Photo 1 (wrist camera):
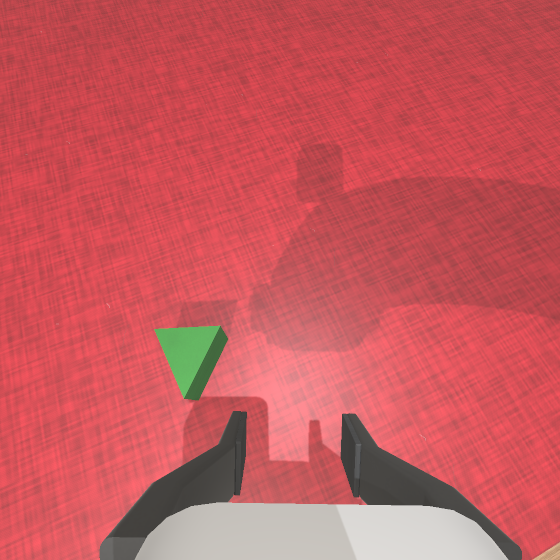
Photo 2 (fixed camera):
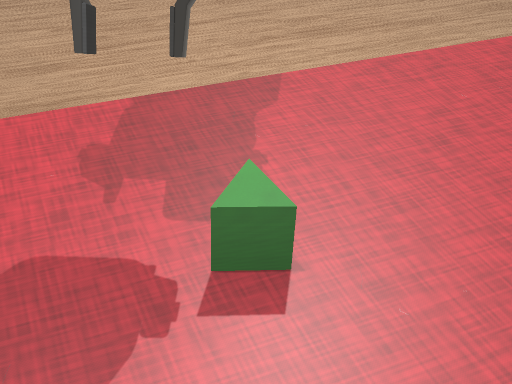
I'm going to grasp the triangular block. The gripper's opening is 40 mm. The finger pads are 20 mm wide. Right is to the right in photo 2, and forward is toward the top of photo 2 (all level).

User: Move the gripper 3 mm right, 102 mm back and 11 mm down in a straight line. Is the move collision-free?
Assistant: Yes
